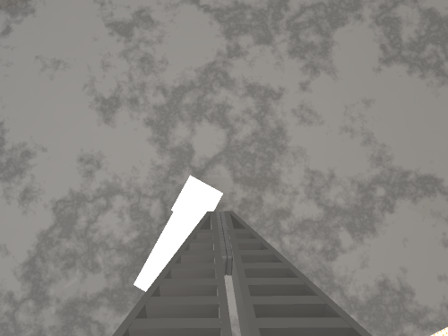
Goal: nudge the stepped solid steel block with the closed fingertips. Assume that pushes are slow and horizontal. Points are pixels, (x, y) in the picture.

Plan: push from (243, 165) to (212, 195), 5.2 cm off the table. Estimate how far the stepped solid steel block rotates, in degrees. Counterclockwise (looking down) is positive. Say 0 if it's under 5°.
0
